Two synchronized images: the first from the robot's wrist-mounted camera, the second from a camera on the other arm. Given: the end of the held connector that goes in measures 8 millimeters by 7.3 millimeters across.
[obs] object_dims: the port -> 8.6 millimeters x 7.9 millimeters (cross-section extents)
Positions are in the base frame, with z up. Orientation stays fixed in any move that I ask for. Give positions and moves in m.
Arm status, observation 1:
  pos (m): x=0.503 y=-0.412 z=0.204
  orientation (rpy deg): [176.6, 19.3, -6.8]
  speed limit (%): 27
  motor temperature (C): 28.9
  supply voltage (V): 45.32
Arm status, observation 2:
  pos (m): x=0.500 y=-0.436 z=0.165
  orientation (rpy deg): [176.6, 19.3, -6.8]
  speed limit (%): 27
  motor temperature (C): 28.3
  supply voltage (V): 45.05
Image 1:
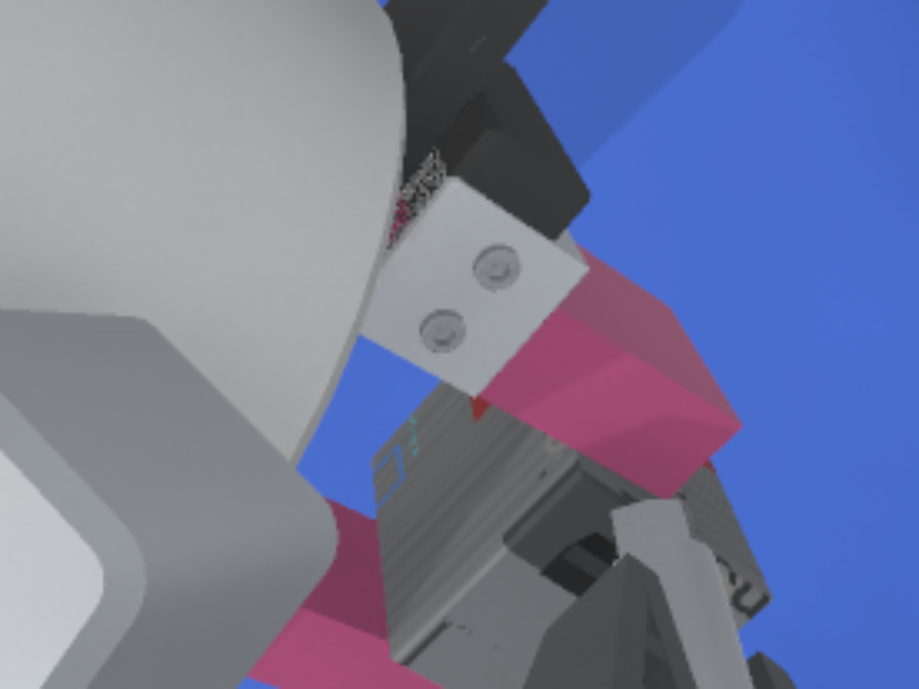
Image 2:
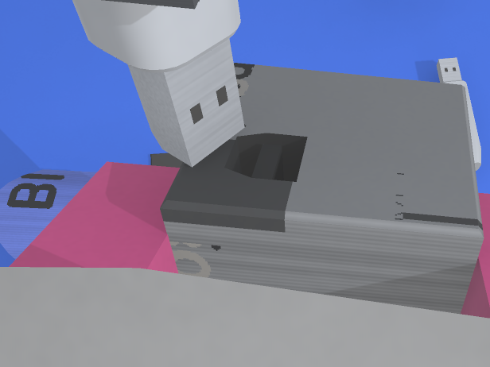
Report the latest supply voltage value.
45.05 V

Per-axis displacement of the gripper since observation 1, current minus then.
x=-0.003 y=-0.024 z=-0.039
